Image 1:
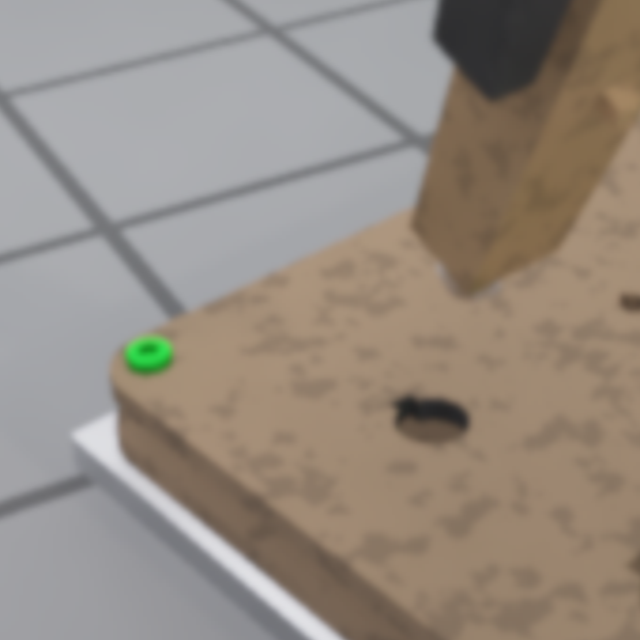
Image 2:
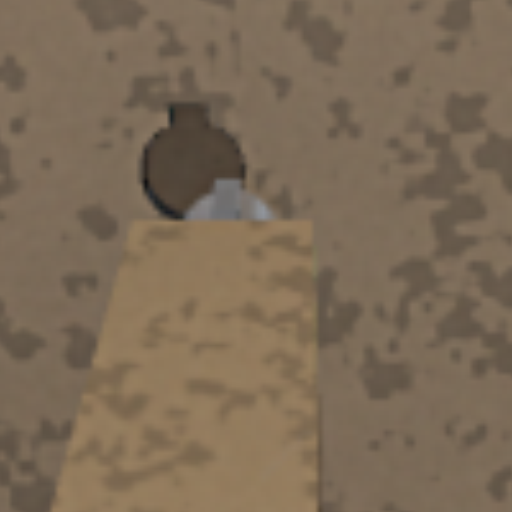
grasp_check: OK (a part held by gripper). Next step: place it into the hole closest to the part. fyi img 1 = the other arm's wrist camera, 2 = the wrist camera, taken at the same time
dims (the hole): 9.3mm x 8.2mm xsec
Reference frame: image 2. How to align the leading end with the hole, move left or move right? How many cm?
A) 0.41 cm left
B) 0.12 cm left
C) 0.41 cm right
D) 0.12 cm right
A
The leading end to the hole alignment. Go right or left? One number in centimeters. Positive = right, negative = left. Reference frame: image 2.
-0.41
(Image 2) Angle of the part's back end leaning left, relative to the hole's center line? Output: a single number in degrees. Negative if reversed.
1.6
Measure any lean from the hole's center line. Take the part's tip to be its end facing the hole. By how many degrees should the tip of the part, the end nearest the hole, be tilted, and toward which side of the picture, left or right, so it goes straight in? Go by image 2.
1.6° to the left
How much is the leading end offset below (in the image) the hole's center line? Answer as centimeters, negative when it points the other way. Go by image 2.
0.12
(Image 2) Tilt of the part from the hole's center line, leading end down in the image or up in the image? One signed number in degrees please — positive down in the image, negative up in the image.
-25.8
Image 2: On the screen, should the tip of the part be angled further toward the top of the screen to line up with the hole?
No
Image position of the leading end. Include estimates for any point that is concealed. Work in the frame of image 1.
(465, 281)
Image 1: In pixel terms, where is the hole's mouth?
(432, 420)
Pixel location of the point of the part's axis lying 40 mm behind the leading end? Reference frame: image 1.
(579, 18)
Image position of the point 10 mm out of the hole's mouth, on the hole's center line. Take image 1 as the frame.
(430, 341)
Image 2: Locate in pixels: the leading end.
(233, 218)
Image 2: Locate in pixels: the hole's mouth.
(192, 171)
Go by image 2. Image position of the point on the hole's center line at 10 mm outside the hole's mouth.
(183, 189)
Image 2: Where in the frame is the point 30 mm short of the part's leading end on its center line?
(202, 482)
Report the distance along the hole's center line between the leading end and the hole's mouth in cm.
1.64 cm
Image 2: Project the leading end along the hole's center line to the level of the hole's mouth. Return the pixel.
(243, 186)
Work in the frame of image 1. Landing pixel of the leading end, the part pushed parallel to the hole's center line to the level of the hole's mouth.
(467, 410)
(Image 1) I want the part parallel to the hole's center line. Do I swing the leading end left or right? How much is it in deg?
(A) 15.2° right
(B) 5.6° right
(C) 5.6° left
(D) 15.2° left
A
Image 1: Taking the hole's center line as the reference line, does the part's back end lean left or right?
Right
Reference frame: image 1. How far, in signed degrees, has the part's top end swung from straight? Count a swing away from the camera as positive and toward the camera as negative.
-21.2°
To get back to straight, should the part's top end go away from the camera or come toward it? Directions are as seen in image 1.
Away
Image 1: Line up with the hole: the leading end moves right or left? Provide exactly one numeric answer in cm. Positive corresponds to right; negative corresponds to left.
-0.39
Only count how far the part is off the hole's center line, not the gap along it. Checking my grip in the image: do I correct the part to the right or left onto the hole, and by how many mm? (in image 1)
Left, 3.9 mm
